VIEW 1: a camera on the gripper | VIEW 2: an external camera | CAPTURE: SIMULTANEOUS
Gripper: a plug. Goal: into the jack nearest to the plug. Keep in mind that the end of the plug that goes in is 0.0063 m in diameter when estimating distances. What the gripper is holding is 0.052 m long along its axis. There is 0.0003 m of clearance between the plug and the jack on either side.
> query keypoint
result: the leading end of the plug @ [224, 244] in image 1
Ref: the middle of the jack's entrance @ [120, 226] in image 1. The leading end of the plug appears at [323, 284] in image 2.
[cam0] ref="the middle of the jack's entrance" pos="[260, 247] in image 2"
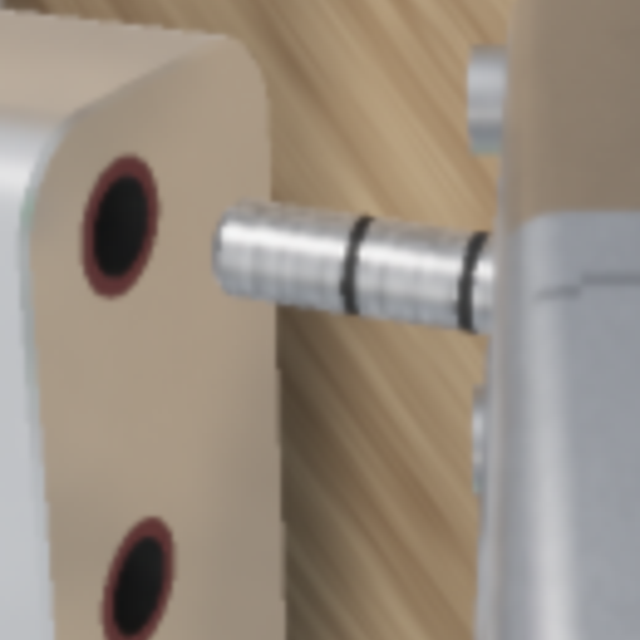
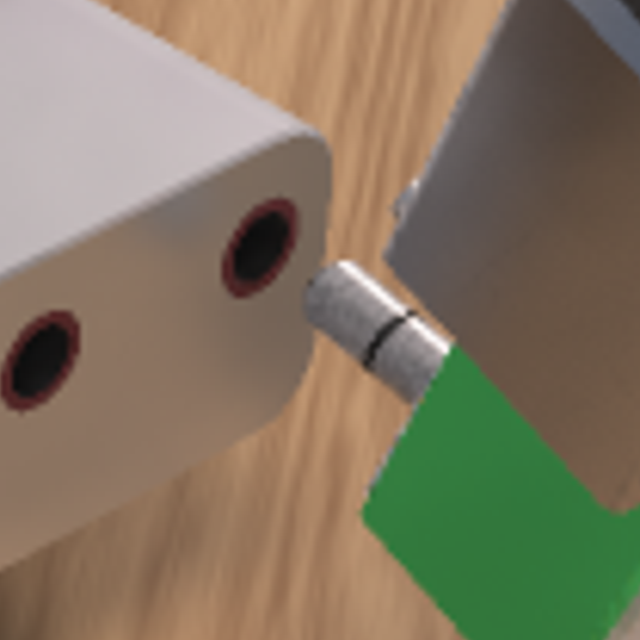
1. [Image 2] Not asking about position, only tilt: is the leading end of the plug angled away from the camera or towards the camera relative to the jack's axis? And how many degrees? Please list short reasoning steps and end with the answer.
Leading end at [323, 284]
10 mm back along its center line: [400, 349]
If it were straight, that would be at [407, 334]
The difference has a component of 3.0 px away from the camera
At about 6.24 px/mm, that's 3.0 / 6.24 = 0.5 mm
Its back end leans asin(0.5 / 10) = 3° that way, so its leading end points towards the camera
So: 3° towards

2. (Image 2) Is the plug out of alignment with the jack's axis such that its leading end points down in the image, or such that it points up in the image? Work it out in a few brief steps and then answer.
Leading end at [323, 284]
10 mm back along its center line: [400, 349]
If it were straight, that would be at [407, 334]
The difference has a component of 16.0 px down in the image
At about 12.02 px/mm, that's 16.0 / 12.02 = 1.3 mm
Its back end leans asin(1.3 / 10) = 7° that way, so its leading end points up in the image
So: Up
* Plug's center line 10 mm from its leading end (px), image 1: [372, 266]
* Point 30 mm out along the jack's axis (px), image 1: [545, 292]
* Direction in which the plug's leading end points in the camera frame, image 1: [-0.97, -0.12, 0.22]
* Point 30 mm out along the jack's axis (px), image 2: [512, 399]
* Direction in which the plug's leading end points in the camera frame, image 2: [-0.57, -0.64, 0.51]
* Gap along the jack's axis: 7.8 mm
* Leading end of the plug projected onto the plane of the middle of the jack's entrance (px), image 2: [260, 246]
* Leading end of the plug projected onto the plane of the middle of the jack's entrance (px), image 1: [119, 228]

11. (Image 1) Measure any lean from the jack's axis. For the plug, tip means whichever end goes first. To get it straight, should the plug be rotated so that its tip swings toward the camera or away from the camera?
Away from the camera
